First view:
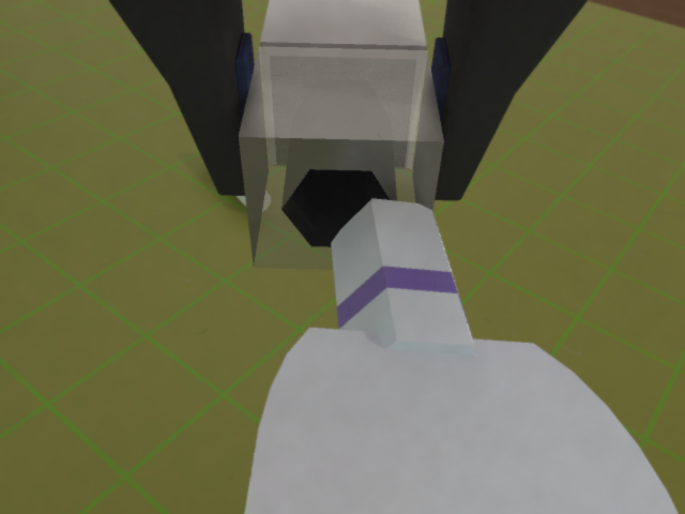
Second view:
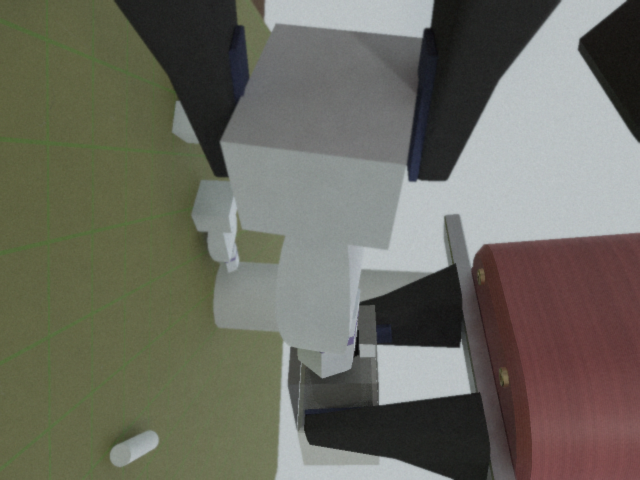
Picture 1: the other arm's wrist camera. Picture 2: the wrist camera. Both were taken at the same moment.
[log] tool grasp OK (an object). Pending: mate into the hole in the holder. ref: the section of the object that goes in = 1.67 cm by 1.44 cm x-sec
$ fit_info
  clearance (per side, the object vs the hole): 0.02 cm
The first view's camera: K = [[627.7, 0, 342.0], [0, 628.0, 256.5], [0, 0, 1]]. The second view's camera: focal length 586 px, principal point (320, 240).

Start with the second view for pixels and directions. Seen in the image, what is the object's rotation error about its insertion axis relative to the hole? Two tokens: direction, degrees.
clockwise 9.4
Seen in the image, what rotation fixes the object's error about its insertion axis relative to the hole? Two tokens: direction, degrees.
anticlockwise 9.4
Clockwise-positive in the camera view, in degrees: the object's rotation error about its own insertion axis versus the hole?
9.4°
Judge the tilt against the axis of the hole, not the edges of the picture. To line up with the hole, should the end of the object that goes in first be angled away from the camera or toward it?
toward
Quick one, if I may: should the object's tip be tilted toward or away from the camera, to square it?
Toward
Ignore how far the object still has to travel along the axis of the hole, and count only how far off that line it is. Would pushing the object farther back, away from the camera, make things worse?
No
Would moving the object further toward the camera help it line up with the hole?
No
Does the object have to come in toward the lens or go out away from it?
out
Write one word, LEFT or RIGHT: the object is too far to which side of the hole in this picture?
LEFT
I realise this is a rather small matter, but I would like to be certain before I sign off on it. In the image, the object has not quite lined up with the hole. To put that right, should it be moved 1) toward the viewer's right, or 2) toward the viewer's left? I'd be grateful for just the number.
1
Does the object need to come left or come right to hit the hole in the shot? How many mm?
Right, 2 mm
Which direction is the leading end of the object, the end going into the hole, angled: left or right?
left
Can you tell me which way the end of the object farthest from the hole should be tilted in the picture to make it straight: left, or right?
Left
